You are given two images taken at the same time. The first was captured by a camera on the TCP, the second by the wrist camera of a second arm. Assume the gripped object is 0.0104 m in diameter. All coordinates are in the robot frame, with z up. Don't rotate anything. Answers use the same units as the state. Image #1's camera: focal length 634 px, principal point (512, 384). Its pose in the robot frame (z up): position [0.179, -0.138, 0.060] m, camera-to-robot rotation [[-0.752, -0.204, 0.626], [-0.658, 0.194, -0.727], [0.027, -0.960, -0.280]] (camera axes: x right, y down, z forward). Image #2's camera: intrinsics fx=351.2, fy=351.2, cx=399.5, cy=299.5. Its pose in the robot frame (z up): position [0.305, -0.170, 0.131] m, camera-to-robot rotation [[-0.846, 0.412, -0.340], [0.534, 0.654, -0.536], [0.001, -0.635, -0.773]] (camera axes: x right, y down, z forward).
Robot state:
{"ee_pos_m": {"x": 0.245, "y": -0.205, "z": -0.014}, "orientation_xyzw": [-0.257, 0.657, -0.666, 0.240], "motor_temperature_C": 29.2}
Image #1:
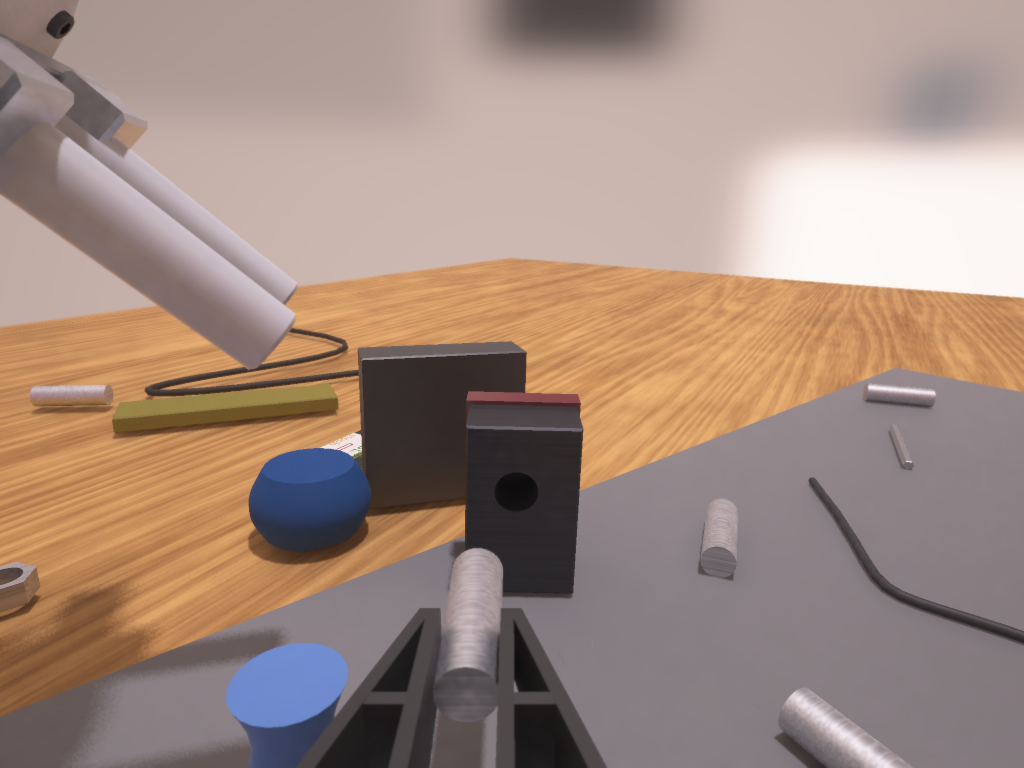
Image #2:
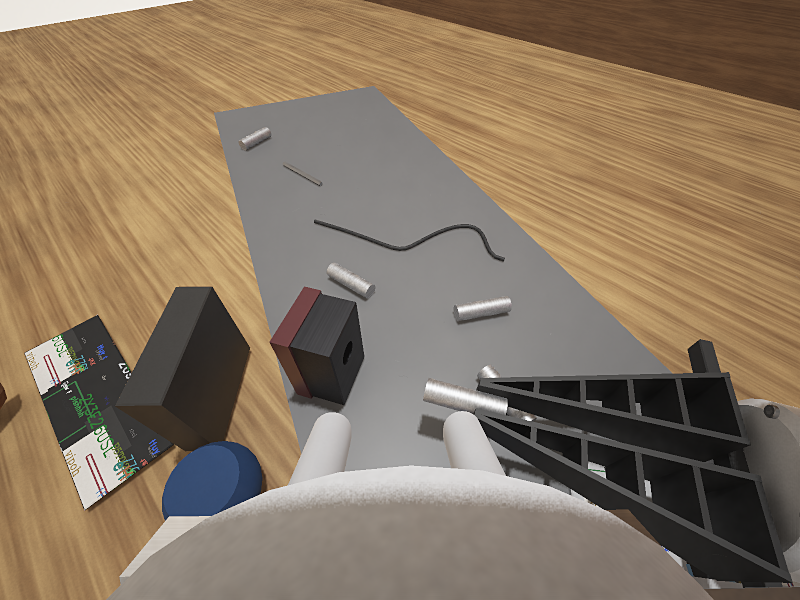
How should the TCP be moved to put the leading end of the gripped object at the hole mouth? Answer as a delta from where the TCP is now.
{"x": 0.021, "y": -0.036, "z": -0.002}
